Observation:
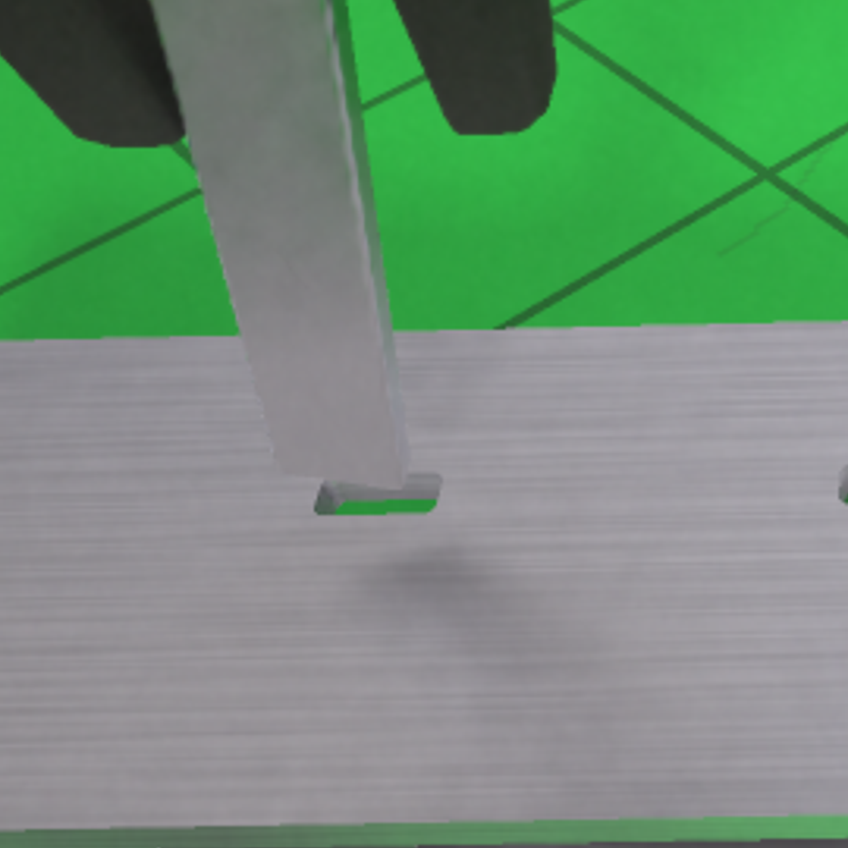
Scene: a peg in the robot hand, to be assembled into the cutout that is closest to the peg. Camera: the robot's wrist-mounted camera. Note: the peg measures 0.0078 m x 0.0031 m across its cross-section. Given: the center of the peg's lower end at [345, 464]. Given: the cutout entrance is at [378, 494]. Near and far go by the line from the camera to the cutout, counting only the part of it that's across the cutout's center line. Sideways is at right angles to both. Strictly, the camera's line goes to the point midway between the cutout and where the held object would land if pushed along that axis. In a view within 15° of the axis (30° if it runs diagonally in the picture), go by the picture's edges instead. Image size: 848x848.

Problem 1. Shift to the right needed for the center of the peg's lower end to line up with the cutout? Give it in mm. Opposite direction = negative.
1.0
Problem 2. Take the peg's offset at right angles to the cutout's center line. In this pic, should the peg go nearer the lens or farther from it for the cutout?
Farther
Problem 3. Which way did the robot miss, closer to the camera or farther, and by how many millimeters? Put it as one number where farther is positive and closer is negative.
-2.6 mm
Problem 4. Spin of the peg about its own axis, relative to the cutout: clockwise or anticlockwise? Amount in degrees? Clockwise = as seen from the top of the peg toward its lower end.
0 degrees
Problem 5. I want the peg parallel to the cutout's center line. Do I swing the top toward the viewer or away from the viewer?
away
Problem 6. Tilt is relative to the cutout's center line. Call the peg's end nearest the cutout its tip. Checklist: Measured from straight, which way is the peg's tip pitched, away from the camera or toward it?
The tip is pitched 18° away from the camera.
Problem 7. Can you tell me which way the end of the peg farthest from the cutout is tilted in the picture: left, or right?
Right
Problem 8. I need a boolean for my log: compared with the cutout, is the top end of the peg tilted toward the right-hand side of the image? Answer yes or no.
yes
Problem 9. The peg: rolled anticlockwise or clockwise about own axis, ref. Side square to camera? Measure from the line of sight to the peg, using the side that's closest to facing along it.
clockwise
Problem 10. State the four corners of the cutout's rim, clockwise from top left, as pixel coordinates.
[324, 475], [445, 472], [434, 513], [310, 515]
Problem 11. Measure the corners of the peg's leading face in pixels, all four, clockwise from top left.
[286, 434], [411, 454], [403, 494], [276, 474]
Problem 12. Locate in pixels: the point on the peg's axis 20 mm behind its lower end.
[305, 270]
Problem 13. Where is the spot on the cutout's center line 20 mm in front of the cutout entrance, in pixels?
[256, 263]
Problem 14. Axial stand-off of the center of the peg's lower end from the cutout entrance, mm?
5.7 mm
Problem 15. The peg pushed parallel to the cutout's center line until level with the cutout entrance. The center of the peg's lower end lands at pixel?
[376, 523]
